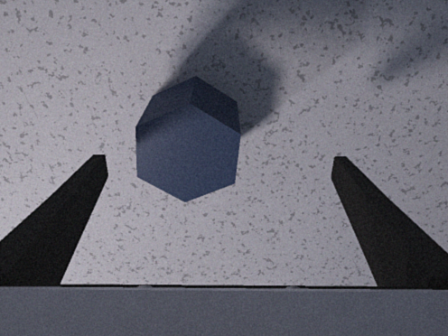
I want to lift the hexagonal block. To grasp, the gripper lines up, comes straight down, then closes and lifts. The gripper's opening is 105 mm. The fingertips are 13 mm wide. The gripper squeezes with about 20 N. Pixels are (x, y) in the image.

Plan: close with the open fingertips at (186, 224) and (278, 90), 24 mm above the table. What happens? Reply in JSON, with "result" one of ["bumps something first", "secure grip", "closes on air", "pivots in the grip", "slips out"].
{"result": "slips out"}
